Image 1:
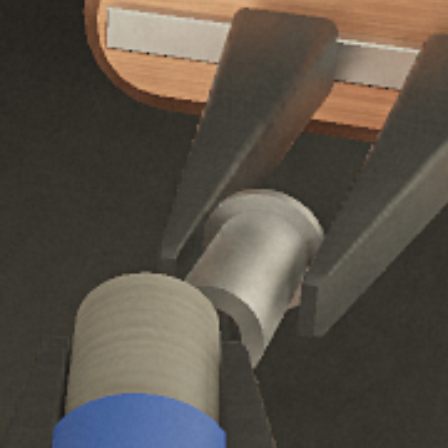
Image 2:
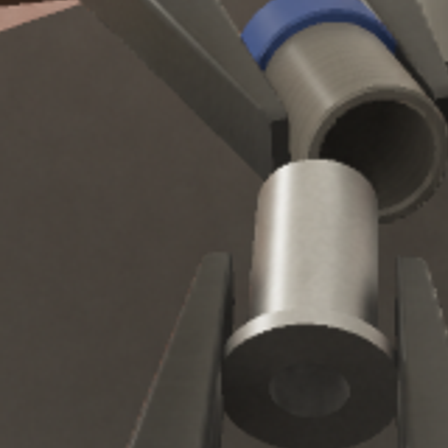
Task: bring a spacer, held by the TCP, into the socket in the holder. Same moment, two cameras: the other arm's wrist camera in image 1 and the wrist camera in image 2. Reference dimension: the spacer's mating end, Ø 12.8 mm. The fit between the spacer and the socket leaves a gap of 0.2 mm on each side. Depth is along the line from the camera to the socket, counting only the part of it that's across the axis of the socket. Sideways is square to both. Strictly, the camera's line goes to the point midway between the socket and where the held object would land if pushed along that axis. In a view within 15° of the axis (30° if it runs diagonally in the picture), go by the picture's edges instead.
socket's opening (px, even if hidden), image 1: (147, 326)
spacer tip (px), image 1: (211, 334)
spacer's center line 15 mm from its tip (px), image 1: (244, 282)
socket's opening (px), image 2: (378, 158)
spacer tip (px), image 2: (317, 206)
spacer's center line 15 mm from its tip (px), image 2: (313, 306)
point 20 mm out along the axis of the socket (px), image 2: (438, 244)
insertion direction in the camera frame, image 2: [-0.23, -0.36, 0.90]
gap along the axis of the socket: 0.25 cm
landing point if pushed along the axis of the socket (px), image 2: (311, 196)
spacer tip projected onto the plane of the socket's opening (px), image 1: (211, 349)
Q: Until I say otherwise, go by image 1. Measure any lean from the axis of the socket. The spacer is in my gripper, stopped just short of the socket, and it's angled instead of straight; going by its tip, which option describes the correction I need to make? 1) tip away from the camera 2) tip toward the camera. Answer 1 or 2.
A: 1
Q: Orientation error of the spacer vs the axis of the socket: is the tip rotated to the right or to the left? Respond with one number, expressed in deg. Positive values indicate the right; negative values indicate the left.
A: -17
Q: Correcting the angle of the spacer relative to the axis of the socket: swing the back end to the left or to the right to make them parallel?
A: left
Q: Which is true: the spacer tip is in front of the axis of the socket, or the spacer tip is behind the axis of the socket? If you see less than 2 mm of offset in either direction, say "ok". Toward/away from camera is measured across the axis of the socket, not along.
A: behind
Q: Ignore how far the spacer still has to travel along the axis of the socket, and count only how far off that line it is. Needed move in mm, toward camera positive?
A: 3.3 mm
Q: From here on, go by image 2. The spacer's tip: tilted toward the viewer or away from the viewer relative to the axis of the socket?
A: toward
